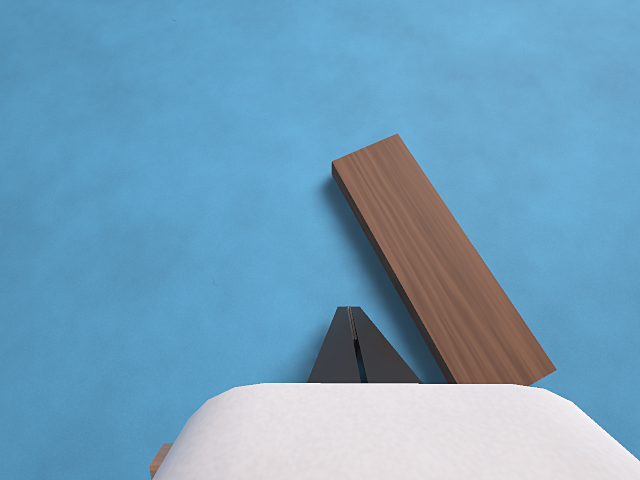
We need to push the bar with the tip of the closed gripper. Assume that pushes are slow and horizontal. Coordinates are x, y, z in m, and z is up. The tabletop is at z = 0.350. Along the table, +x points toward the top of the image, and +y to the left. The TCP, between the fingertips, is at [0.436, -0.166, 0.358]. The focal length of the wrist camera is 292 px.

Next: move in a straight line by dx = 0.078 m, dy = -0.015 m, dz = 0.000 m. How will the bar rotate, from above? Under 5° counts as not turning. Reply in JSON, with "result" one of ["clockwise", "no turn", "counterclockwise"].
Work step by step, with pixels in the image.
The push goes from [348, 314] to [371, 172].
In the image, it goes mostly up.
The center of mass is at [426, 256].
The push's line passes left of the center of mass.
Pushing up, left of the center of mass, turns it clockwise.
Answer: {"result": "clockwise"}
